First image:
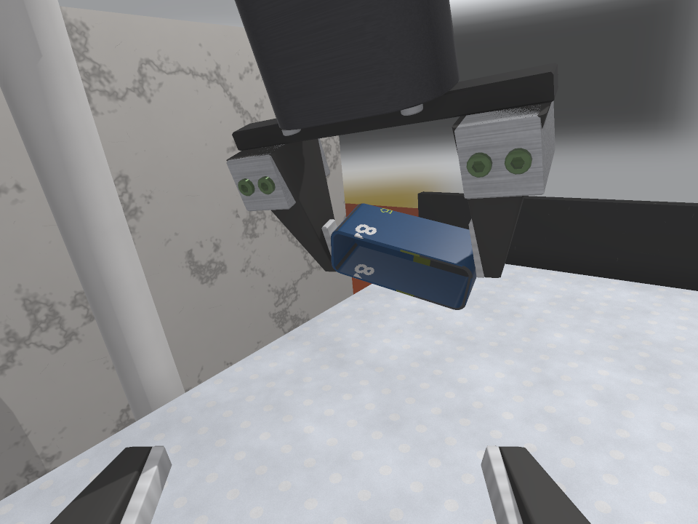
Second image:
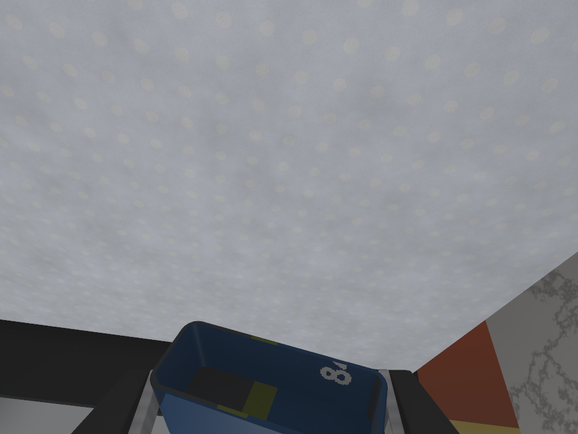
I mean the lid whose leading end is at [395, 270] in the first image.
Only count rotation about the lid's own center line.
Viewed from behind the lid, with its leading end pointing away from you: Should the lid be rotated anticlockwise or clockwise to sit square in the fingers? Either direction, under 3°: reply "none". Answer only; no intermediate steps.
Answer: Clockwise
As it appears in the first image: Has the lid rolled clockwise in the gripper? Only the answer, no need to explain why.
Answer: Yes
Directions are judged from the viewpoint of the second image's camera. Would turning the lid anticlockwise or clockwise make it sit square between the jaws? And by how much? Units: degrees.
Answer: Anticlockwise, 17.9°
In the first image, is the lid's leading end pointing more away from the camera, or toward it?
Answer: Toward
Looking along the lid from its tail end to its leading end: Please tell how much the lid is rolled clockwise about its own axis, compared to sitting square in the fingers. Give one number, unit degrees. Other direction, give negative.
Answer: -17.9
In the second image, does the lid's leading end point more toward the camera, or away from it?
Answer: Toward
